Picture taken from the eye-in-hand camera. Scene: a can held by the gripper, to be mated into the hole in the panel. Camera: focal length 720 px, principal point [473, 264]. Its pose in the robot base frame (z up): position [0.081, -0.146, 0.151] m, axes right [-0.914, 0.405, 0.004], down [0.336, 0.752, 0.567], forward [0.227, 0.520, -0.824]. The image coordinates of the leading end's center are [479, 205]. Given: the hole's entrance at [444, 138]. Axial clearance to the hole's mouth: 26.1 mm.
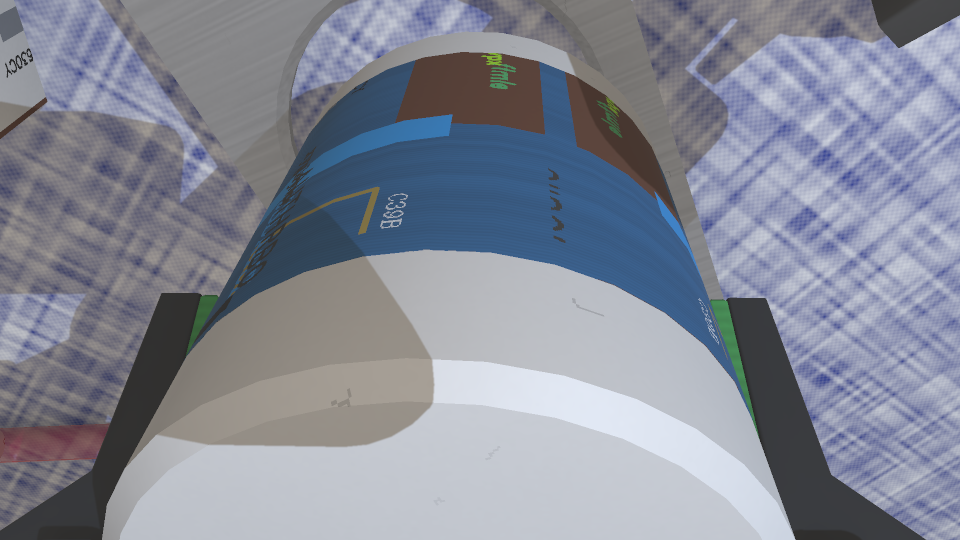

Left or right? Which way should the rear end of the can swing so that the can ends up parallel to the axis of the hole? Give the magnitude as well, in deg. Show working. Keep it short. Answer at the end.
Leading end at [479, 205]
50 mm back along its center line: [462, 420]
If it were straight, that would be at [484, 419]
The difference has a component of 21.8 px left
At about 8.56 px/mm, that's 21.8 / 8.56 = 2.5 mm
Its rear end leans asin(2.5 / 50) = 3° that way, so its leading end points right
So: 3° right
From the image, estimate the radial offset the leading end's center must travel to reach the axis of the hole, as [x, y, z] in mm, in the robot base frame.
[6.0, -3.3, 0.0]
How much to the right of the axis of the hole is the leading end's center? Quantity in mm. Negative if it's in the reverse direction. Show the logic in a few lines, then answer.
Leading end at [479, 205], hole at [444, 138]
Gap along the axis ≈ 26.1 mm
Pushed straight in, it lands at [478, 141]
Its miss has a component of 33.7 px right
Scale that way ≈ 4.92 px/mm
Offset = 33.7 / 4.92 = 6.8 mm
So: 6.8
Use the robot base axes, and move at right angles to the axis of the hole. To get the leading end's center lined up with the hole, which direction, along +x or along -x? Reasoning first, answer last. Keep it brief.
Move right ≈ -6.9 mm, along [-0.90, 0.43, 0.00]
Move to the far side ≈ -0.4 mm, along [0.43, 0.90, 0.00]
x: -6.9 × -0.9 + -0.4 × 0.43 = 6.0 mm
So: +x
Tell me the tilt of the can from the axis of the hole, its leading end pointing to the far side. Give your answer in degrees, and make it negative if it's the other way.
0
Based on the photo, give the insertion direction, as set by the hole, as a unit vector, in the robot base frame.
[0.00, 0.00, -1.00]
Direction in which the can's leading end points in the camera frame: [0.05, -0.57, 0.82]
